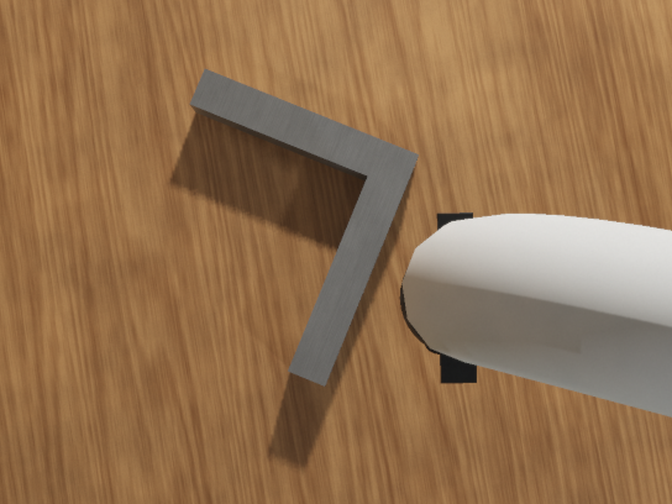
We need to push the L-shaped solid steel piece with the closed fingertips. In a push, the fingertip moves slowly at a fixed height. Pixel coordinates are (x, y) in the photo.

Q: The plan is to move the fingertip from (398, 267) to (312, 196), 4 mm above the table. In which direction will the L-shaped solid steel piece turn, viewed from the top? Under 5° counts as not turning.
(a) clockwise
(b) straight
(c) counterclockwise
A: b
